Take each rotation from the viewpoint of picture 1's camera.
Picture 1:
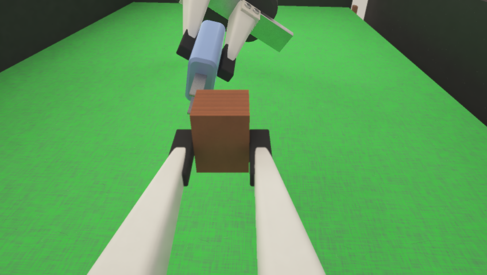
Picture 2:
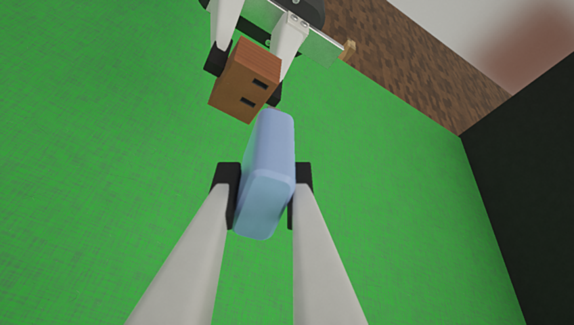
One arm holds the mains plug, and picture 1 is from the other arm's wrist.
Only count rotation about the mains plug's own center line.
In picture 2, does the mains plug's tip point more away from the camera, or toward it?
away
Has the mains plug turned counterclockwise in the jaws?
yes
